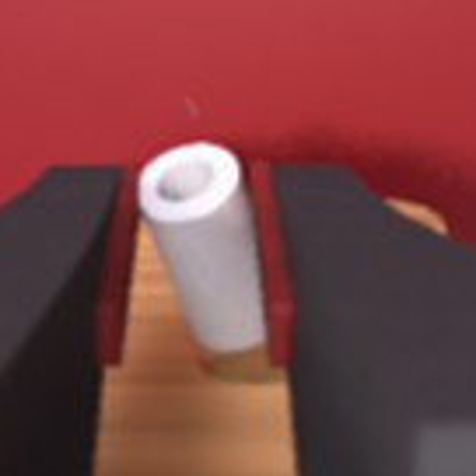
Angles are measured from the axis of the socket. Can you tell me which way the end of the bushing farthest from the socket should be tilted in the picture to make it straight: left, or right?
Right
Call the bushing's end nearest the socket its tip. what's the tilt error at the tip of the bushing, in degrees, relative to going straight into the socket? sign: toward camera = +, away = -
-26°
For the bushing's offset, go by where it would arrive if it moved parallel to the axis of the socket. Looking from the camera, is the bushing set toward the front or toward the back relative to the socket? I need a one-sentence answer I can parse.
It is set toward the front.
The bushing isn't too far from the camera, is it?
No, it isn't.
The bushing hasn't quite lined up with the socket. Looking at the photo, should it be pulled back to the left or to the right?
It should be pulled back to the right.
